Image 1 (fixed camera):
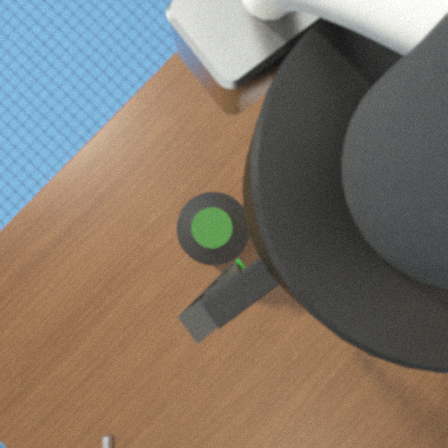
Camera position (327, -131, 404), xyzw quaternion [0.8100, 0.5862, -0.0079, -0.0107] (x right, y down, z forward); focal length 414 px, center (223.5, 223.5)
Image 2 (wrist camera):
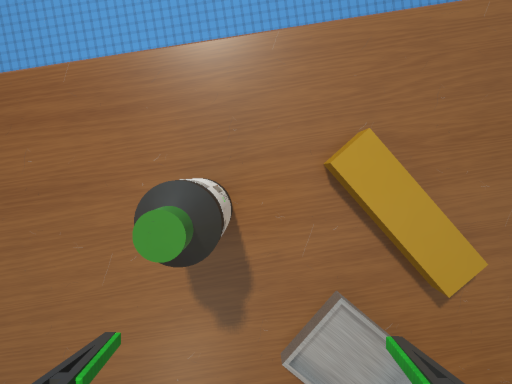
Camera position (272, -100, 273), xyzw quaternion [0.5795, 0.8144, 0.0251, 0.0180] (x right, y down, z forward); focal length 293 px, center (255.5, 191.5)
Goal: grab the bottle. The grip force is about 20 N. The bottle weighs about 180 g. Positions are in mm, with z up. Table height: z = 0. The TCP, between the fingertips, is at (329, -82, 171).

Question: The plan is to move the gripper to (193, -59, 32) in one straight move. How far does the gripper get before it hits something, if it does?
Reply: All the way

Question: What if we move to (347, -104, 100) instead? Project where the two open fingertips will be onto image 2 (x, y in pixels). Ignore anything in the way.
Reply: (131, 288) and (288, 290)

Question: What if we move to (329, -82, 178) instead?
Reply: (112, 348) and (393, 352)
